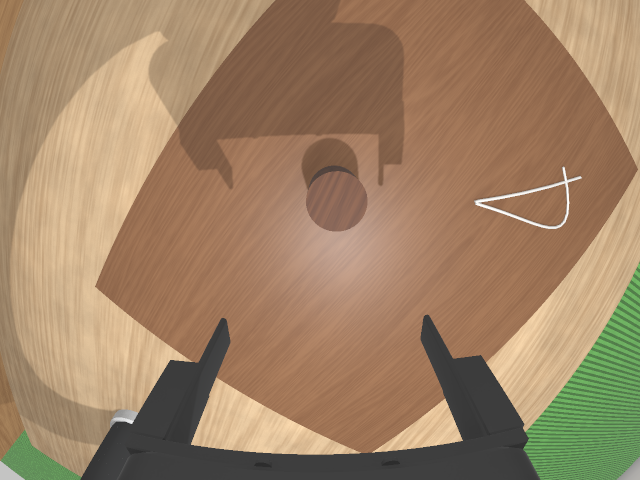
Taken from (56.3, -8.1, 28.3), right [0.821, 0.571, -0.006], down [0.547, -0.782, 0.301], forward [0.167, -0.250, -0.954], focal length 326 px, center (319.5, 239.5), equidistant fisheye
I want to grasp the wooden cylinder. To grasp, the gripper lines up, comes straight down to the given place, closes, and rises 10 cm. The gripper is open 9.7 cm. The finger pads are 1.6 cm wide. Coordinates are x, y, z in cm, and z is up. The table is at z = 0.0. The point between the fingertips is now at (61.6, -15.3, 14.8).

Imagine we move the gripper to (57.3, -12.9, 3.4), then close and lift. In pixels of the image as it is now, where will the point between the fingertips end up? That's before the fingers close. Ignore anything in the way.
(296, 199)

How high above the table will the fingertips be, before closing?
3.4 cm

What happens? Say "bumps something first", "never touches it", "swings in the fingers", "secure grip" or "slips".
bumps something first

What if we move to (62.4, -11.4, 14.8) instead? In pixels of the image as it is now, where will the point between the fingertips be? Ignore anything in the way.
(388, 280)

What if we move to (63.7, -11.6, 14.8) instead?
(405, 297)

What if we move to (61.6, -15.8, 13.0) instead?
(320, 319)

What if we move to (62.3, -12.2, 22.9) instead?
(422, 430)
